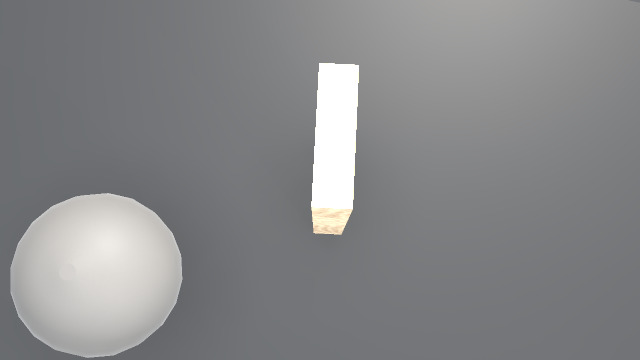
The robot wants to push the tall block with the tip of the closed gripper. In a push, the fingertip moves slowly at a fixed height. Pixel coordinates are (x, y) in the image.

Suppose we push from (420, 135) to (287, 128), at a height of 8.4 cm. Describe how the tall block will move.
It starts to tip over.
